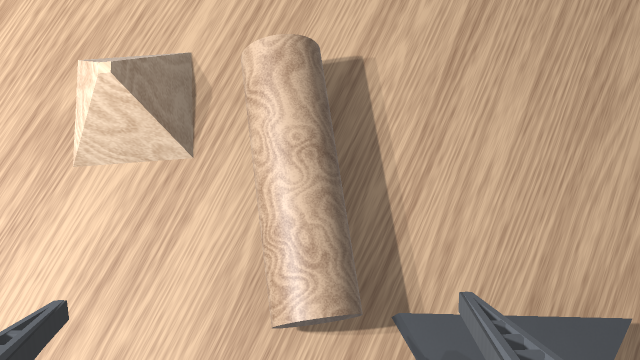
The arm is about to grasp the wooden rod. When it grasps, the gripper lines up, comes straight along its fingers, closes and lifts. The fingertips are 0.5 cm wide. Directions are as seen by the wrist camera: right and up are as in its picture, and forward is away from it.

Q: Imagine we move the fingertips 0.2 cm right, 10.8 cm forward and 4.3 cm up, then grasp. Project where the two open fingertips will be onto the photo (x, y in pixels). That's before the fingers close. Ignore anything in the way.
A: (181, 156) and (404, 152)

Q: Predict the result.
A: It slips out of the fingers as they lift.
